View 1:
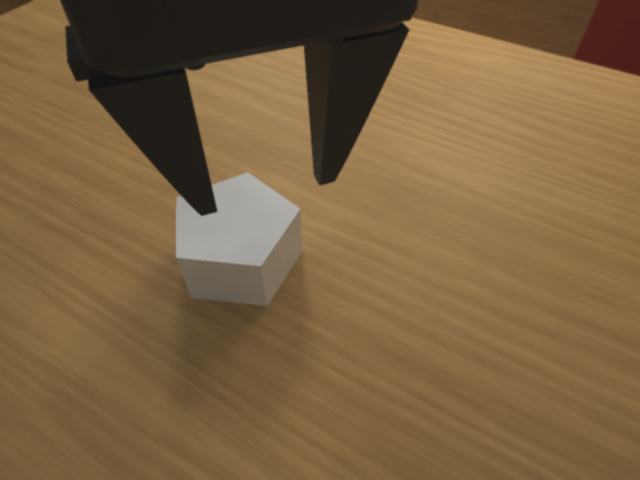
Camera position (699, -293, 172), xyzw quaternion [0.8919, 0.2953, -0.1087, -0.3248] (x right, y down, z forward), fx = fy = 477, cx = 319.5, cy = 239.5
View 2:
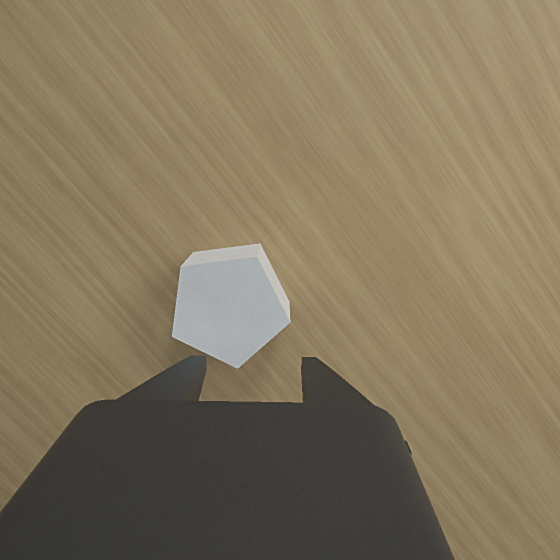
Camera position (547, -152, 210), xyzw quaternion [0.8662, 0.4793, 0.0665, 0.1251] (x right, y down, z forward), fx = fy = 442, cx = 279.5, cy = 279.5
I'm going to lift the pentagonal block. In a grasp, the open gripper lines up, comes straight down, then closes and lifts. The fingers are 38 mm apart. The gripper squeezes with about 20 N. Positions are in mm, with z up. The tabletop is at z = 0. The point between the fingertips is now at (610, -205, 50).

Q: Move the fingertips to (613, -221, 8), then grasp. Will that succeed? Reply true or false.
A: false

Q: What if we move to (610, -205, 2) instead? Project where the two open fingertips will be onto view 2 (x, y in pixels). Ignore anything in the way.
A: (222, 318) and (297, 319)

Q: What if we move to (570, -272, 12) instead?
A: (58, 331) and (137, 332)
